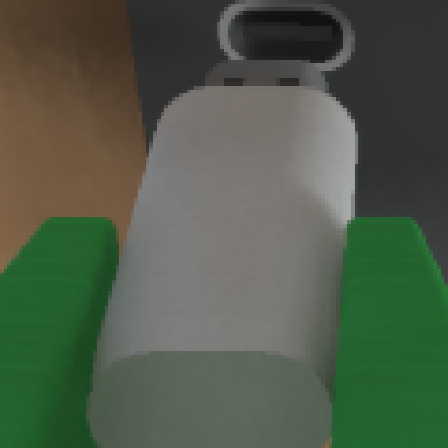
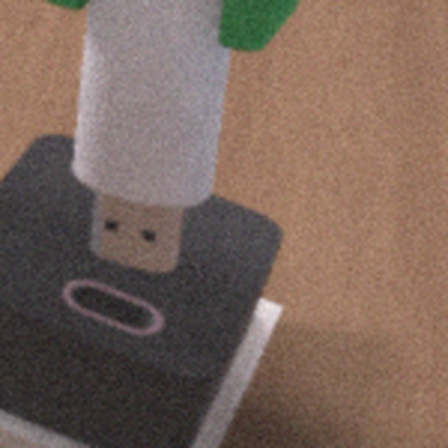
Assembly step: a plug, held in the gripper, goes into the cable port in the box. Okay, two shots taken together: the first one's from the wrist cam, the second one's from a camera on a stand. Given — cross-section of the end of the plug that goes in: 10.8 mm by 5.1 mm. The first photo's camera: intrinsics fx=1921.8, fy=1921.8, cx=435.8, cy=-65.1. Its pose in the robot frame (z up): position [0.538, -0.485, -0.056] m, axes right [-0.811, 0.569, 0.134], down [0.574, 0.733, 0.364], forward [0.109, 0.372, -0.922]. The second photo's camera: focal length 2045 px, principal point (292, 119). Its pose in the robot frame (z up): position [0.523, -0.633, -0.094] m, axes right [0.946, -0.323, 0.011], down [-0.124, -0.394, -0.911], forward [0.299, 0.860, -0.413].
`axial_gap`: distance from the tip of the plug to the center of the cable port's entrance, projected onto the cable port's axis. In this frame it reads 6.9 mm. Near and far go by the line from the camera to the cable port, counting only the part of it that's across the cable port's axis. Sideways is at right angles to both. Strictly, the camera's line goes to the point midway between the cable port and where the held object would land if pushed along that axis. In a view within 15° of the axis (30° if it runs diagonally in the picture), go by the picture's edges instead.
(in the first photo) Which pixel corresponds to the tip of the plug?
(265, 84)
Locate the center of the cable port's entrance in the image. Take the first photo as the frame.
(285, 36)
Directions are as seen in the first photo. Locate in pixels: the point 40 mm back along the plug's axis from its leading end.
(223, 334)
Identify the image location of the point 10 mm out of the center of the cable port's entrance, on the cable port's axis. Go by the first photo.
(257, 84)
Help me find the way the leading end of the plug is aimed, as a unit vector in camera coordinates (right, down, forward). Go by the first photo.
[-0.01, -0.37, 0.93]
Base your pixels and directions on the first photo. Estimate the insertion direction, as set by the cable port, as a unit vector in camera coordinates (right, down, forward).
[0.17, -0.38, 0.91]
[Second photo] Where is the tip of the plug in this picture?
(133, 256)
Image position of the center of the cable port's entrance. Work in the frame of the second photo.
(113, 307)
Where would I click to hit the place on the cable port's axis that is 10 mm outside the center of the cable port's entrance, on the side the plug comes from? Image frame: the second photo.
(135, 241)
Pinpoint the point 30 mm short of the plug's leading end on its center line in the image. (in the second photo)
(159, 32)
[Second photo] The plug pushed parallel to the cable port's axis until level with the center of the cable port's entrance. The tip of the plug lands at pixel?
(118, 302)
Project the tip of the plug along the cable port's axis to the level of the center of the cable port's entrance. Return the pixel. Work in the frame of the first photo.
(284, 50)
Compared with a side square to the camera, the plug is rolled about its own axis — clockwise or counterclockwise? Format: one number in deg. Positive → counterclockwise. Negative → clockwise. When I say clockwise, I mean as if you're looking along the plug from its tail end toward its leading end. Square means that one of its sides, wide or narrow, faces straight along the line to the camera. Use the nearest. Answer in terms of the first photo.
10
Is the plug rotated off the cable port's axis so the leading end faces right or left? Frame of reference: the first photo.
Left
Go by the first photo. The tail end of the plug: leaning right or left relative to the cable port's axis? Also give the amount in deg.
Right, 9°
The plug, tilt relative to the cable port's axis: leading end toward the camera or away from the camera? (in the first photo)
Away
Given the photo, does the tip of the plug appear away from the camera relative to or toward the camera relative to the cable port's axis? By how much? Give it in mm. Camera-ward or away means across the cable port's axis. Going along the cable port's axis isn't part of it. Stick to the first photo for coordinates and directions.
Away, 1.4 mm
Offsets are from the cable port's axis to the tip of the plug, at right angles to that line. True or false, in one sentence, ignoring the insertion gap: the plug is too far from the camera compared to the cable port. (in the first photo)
True, it is too far from the camera.
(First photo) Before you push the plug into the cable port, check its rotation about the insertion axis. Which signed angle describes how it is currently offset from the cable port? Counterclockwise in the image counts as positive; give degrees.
-4°
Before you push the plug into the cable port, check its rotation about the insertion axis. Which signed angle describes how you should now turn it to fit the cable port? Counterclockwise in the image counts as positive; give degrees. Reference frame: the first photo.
+4°
